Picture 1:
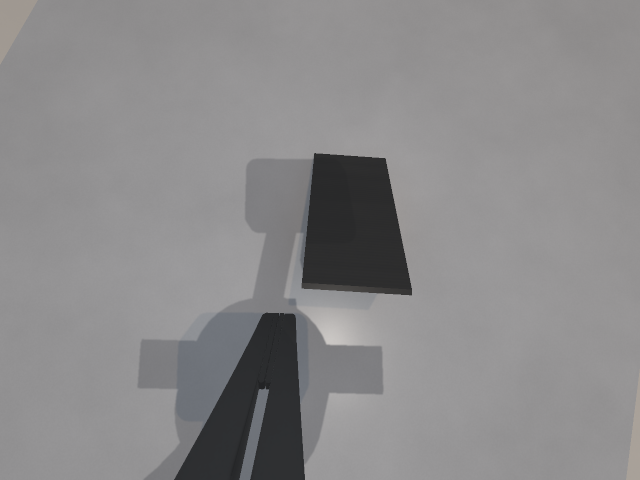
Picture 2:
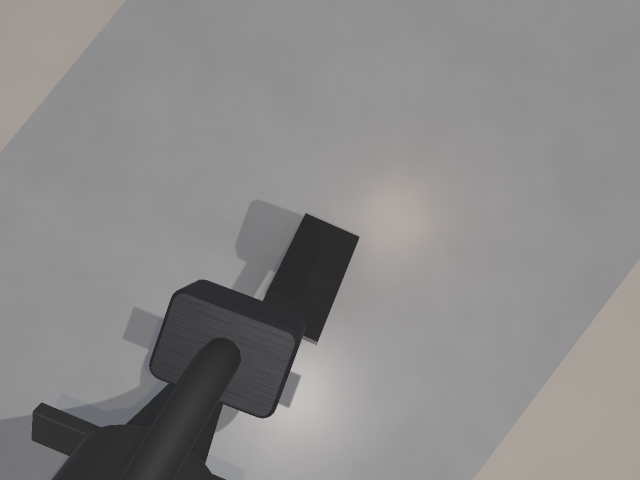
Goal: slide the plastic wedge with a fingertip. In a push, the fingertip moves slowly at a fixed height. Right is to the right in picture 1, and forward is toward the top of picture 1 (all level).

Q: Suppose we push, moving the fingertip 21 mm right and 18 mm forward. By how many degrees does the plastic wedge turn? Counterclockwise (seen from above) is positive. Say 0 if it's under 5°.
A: 0

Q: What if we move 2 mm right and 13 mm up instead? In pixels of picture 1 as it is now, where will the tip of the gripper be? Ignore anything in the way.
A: (279, 321)

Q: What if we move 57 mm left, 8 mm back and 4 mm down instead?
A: (150, 333)

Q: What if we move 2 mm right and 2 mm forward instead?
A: (285, 311)
